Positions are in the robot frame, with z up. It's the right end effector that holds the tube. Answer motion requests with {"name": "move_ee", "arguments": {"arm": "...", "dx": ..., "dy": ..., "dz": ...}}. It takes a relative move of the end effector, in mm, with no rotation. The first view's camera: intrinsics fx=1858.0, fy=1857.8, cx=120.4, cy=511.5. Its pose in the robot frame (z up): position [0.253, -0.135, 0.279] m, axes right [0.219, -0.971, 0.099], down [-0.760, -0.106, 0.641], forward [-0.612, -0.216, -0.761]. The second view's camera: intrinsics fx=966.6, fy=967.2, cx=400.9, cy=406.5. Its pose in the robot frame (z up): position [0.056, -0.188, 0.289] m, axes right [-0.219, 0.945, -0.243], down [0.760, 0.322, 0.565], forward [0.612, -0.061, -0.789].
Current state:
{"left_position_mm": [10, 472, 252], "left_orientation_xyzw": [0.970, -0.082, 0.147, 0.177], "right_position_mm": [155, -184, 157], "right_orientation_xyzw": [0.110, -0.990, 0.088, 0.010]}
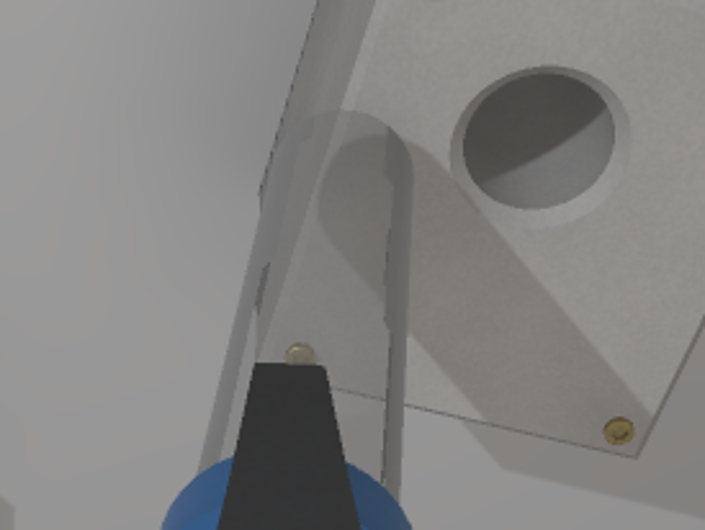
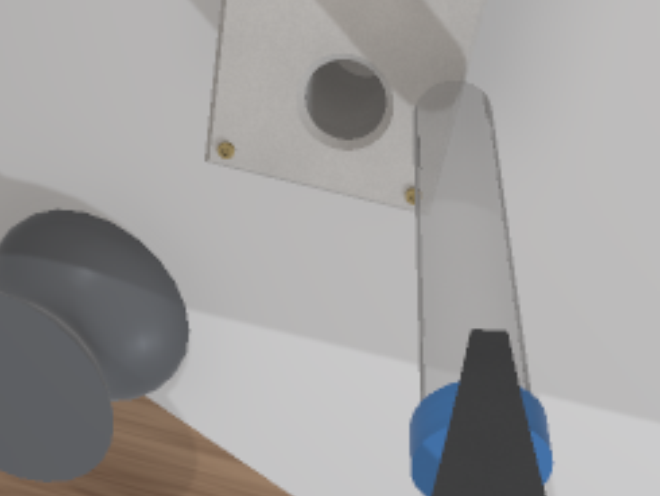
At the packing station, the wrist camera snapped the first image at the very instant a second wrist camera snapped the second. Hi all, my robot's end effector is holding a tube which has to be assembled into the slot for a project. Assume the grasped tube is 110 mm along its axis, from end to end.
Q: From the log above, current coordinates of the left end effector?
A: [10, 472, 252]
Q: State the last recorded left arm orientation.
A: [0.970, -0.082, 0.147, 0.177]
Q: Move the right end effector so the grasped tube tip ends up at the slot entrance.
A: {"name": "move_ee", "arguments": {"arm": "right", "dx": 7, "dy": -27, "dz": -3}}
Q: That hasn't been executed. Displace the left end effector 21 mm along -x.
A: {"name": "move_ee", "arguments": {"arm": "left", "dx": -21, "dy": 0, "dz": 0}}
